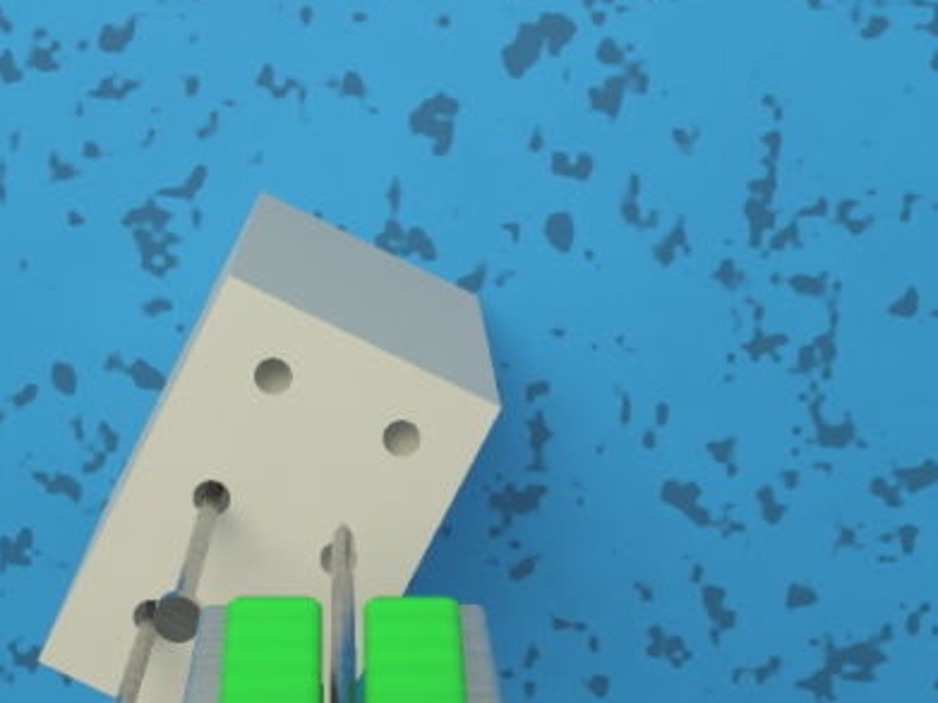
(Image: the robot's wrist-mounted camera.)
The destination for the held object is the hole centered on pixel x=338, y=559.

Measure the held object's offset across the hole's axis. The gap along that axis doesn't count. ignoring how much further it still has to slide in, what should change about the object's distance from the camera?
make it farther
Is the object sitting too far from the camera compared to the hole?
No
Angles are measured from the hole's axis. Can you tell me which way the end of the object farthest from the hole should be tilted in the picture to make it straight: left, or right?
Left
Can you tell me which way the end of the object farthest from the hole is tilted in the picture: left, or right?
Right
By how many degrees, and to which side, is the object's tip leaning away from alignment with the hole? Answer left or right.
1.9 degrees, left
